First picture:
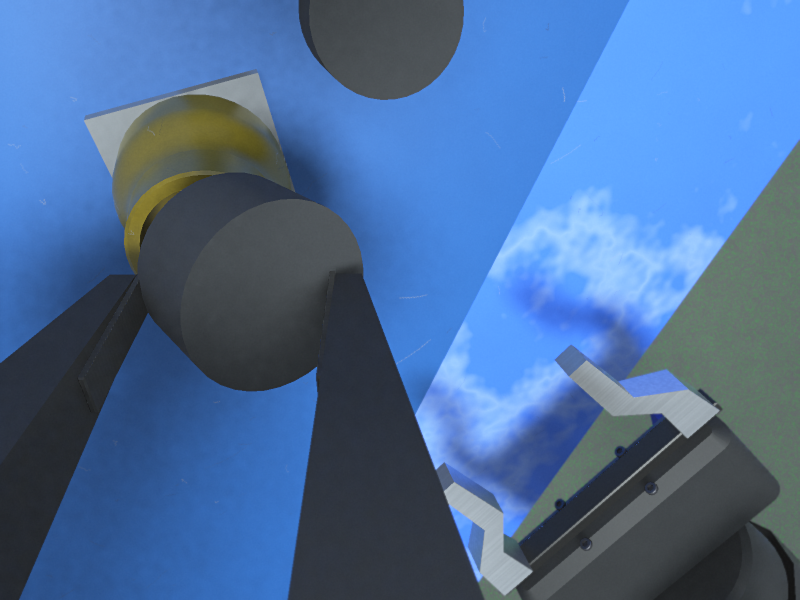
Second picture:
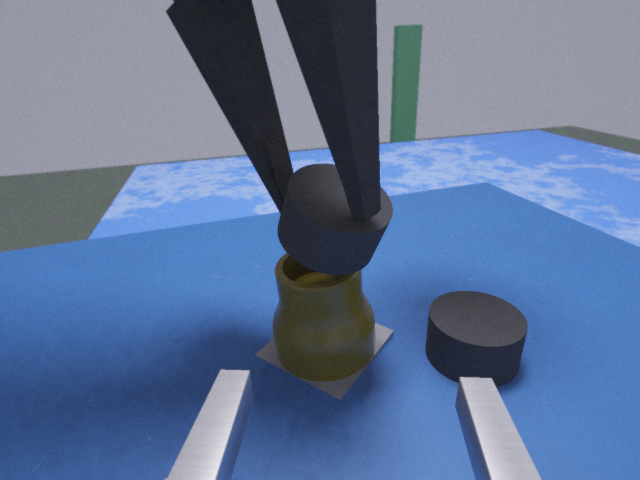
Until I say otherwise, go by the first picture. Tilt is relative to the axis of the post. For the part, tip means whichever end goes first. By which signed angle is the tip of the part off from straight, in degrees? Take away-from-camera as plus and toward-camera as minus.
+6°

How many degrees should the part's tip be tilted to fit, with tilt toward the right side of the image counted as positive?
23°

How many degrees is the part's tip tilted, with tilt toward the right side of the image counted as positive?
-23°

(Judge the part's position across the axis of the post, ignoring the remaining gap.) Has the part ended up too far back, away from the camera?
No

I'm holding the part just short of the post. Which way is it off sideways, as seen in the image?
Right.

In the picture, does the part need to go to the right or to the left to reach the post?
It needs to go to the left.

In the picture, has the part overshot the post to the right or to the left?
It has overshot to the right.
